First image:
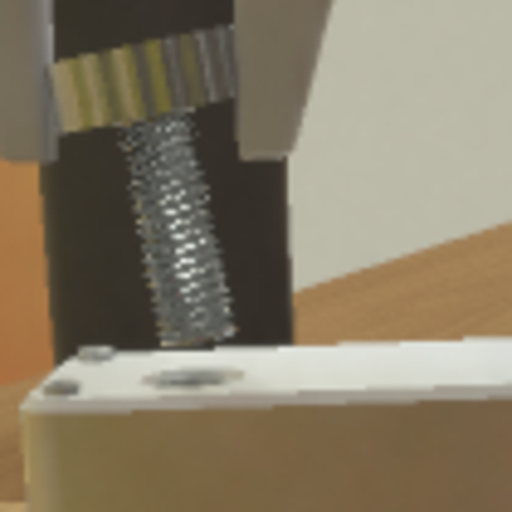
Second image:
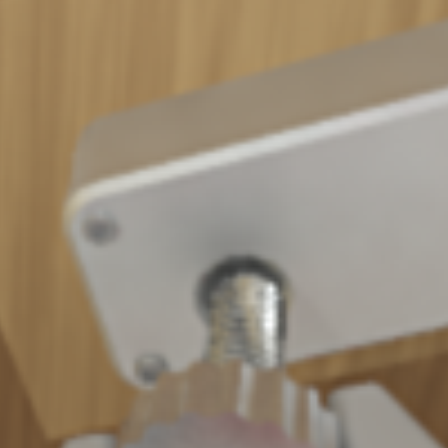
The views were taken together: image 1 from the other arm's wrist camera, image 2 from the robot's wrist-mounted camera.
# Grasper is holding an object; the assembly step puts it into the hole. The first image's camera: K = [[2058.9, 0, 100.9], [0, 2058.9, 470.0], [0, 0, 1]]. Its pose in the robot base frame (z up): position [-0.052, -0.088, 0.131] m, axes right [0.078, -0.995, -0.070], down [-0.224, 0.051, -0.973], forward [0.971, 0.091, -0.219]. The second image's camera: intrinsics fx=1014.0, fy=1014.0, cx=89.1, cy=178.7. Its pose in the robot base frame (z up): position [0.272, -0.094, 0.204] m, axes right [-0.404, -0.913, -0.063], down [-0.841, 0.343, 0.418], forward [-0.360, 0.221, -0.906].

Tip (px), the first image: [198, 338]
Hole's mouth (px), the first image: [193, 377]
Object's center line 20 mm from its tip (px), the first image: [166, 180]
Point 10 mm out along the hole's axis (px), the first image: [188, 297]
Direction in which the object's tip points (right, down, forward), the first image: [0.21, 0.96, 0.18]
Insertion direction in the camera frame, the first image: [0.07, 0.97, 0.22]
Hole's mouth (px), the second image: [243, 297]
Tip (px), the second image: [249, 305]
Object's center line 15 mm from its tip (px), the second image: [241, 375]
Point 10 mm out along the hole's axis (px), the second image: [249, 338]
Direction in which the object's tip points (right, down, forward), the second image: [0.20, -0.44, 0.88]
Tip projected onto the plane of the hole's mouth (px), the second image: [246, 287]
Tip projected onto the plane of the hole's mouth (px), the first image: [200, 375]
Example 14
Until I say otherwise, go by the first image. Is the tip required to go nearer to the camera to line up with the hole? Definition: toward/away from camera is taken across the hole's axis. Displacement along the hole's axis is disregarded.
Yes
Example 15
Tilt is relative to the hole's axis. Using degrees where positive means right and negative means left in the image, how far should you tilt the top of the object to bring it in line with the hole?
8°
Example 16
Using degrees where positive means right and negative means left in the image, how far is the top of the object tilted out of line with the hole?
-8°
